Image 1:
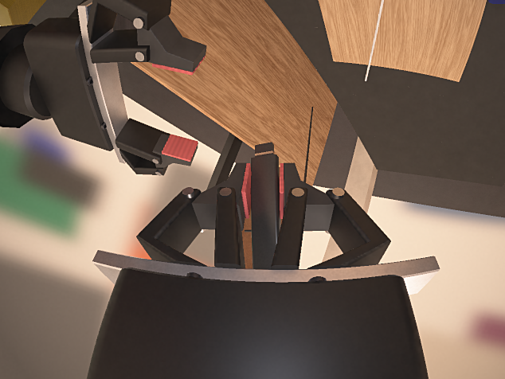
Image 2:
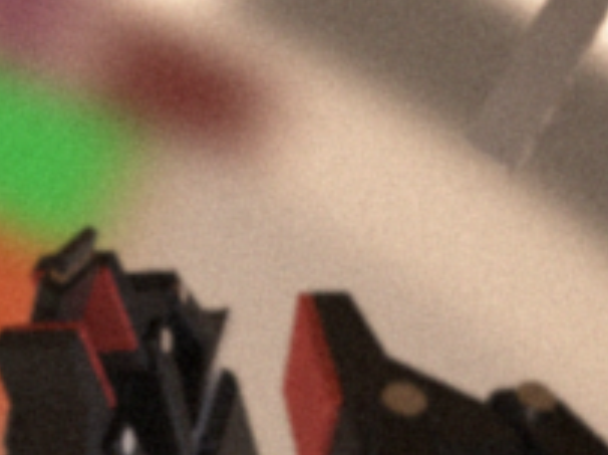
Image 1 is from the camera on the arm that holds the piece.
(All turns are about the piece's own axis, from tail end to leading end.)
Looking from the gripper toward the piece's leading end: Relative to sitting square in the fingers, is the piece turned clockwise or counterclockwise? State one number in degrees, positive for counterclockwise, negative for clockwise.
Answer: 16.6

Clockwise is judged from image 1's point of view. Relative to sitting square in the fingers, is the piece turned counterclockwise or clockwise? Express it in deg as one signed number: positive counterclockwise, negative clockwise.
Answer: 16.6

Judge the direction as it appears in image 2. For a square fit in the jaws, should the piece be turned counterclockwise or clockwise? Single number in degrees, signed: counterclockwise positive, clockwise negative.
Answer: 16.6
